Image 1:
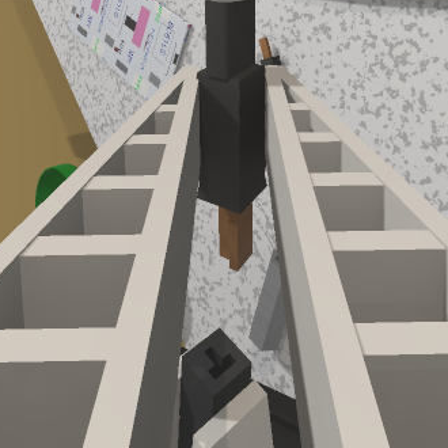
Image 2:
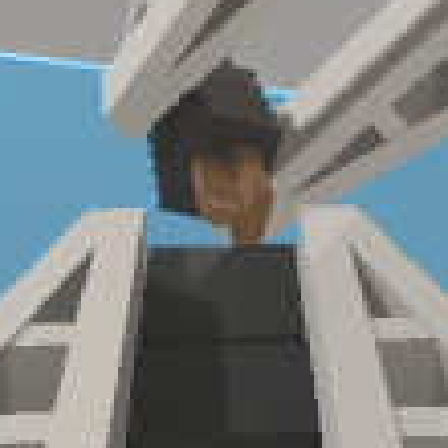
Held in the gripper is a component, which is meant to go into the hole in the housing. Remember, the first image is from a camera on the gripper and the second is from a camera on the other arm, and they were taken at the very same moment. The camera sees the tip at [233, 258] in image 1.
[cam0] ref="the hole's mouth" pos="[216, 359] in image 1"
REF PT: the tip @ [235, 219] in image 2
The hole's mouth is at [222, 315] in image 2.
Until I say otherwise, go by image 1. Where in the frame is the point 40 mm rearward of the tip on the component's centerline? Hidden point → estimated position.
[231, 26]
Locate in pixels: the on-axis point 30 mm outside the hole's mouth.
[225, 209]
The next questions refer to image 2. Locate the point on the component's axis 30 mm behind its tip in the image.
[201, 109]
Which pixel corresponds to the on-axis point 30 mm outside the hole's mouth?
[221, 162]
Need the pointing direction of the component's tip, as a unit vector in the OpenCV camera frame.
[0.13, 0.12, -0.98]
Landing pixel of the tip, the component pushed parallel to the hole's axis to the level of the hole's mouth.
[239, 337]
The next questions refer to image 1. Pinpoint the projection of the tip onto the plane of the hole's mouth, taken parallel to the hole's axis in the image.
[226, 358]
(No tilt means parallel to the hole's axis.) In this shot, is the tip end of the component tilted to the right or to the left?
It's tilted to the right.
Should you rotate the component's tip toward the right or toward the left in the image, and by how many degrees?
Toward the left, 4°
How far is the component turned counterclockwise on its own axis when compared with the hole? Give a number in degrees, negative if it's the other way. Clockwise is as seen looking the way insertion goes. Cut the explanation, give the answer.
16
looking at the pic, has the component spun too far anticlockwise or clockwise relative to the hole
anticlockwise
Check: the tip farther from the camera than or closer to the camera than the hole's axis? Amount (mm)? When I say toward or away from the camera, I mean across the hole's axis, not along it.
Farther, 0.2 mm
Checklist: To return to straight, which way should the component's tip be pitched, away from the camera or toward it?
The tip should be pitched 4° away from the camera.
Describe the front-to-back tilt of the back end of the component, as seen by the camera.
Leaning away from the camera
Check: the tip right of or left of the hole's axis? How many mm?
Right, 1.7 mm
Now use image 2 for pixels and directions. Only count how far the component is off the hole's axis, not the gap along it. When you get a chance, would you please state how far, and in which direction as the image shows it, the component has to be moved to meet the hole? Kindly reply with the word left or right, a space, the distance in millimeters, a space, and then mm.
left 1.0 mm
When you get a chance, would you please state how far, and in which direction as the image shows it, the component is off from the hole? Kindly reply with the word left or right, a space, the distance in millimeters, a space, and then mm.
right 1.0 mm
